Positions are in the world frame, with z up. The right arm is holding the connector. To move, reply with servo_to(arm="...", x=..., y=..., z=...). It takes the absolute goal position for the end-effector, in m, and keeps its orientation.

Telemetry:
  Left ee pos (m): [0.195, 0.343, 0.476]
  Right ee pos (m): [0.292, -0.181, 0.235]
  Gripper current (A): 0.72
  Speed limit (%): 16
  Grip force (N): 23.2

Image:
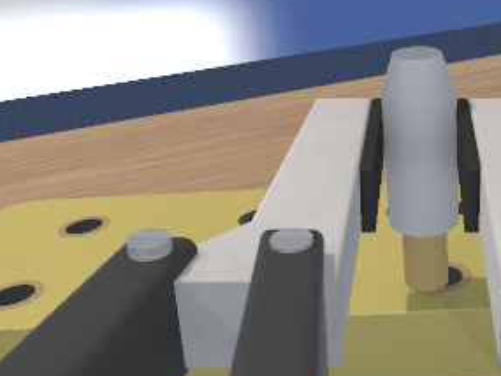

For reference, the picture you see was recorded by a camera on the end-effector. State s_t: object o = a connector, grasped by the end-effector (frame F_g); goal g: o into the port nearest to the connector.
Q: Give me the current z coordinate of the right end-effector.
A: 0.235 m
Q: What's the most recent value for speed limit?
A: 16%
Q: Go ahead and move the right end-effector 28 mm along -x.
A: servo_to(arm="right", x=0.264, y=-0.181, z=0.235)
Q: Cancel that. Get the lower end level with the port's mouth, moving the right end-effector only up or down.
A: servo_to(arm="right", x=0.292, y=-0.181, z=0.233)
